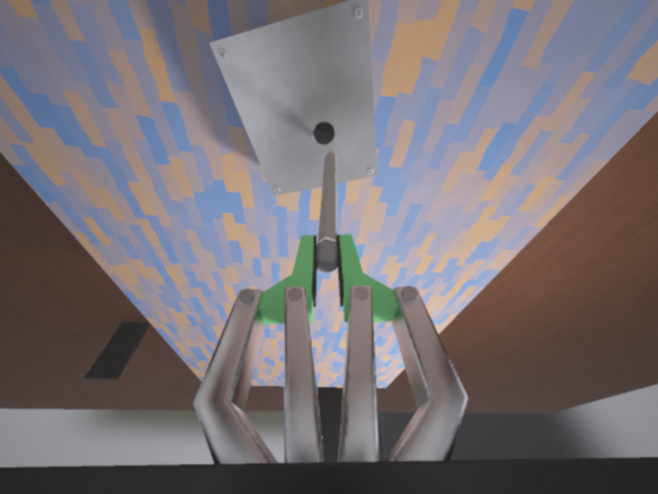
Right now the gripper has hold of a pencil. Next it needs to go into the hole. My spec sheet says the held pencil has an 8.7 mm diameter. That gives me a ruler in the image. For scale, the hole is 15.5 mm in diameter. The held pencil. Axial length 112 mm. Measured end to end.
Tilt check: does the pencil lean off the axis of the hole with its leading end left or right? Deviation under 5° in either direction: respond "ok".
ok

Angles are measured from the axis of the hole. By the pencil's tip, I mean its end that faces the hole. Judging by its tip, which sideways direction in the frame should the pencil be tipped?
Left

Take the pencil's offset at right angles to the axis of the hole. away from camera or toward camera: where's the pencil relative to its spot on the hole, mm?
away from camera, 9 mm

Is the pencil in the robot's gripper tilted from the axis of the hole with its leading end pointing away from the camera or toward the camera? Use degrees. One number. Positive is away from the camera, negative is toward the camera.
-1.7

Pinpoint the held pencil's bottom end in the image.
(331, 148)

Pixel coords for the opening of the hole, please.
(323, 133)

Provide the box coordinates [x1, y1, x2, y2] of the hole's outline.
[313, 122, 334, 145]

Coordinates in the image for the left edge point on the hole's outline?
(313, 134)

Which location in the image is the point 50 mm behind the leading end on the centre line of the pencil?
(329, 183)

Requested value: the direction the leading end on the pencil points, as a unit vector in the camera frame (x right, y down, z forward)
[0.03, -0.71, 0.70]

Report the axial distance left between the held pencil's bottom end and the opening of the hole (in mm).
2 mm

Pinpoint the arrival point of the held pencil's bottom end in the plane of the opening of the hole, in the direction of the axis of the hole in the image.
(331, 146)
